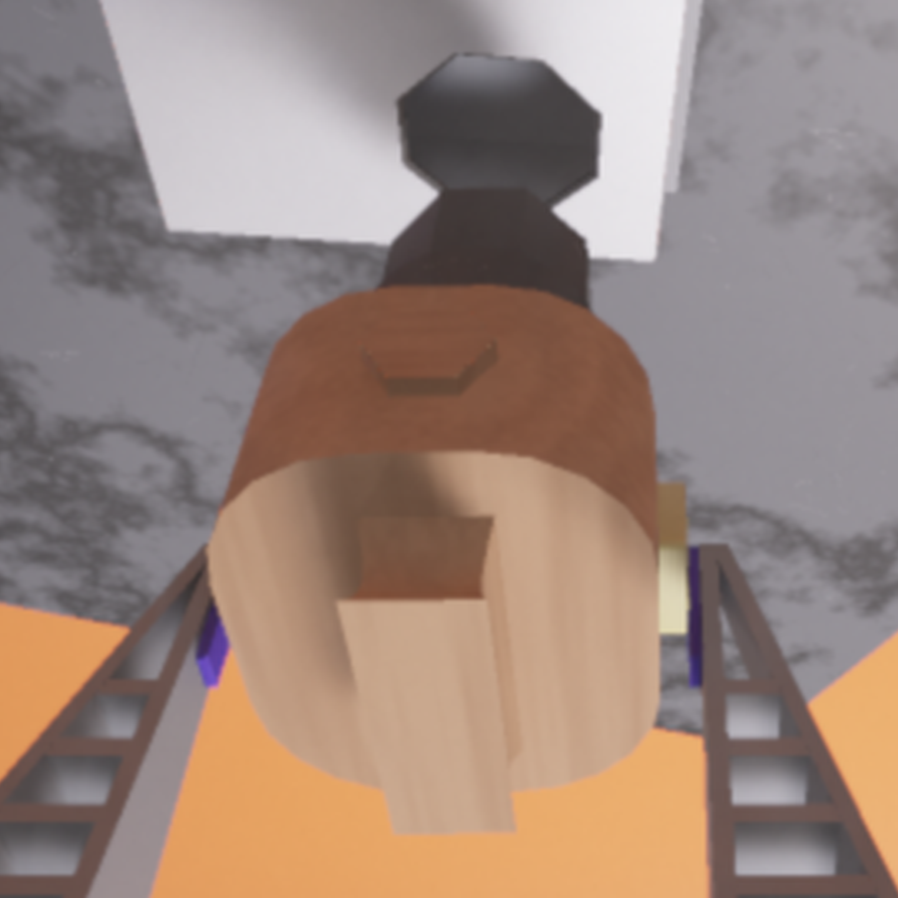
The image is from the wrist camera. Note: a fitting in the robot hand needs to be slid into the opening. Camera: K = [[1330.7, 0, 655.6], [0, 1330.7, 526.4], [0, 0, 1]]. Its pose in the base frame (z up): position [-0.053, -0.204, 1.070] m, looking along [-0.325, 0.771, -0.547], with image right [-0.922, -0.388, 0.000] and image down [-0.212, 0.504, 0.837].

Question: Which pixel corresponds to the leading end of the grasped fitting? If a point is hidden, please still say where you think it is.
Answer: x=494, y=270

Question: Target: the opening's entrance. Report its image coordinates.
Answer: x=500, y=140

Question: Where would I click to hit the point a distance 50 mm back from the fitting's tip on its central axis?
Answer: x=465, y=492

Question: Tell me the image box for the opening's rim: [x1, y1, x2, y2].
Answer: [403, 59, 596, 212]

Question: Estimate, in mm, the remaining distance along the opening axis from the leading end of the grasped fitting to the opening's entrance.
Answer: 23.8 mm

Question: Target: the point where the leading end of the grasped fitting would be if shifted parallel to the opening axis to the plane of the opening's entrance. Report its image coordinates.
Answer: x=503, y=161

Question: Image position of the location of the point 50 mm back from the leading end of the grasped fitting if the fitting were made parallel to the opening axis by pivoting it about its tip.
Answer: x=468, y=550

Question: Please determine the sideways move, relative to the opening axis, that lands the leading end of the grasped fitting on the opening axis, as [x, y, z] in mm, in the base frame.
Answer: [1.8, -4.0, 0.0]

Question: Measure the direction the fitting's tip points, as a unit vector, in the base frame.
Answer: [-0.07, 0.22, -0.97]

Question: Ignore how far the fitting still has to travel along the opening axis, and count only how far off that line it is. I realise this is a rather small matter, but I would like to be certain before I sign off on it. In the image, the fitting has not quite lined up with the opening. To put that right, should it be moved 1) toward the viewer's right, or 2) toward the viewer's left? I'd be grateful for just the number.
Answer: 2

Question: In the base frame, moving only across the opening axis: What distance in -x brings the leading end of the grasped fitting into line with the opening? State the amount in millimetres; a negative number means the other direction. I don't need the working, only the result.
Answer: -1.8

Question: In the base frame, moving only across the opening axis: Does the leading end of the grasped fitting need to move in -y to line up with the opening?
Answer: yes

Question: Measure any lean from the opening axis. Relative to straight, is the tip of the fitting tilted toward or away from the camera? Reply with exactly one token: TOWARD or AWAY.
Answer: AWAY

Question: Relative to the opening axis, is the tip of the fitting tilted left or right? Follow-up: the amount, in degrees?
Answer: right, 1°

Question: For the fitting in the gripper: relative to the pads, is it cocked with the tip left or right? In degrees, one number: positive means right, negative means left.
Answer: -1

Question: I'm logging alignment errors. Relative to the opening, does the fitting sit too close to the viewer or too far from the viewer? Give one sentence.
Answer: It sits too far from the viewer.
